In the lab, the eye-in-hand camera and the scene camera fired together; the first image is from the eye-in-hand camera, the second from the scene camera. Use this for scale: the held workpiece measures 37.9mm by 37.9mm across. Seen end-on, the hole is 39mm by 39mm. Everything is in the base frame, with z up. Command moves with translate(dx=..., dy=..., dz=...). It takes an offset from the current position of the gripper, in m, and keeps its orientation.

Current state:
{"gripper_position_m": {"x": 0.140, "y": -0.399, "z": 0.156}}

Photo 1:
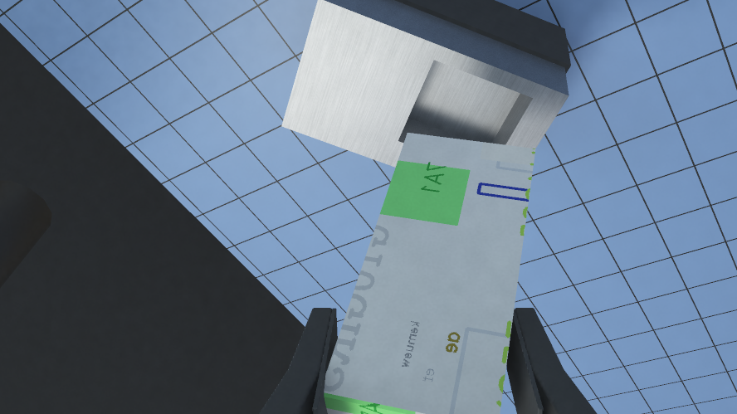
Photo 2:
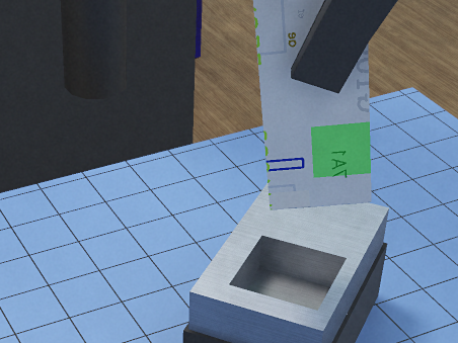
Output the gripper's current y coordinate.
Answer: -0.399 m

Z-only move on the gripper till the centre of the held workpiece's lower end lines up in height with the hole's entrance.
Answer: translate(dx=0.000, dy=0.000, dz=-0.047)

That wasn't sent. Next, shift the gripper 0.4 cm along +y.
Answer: translate(dx=0.000, dy=0.004, dz=0.000)
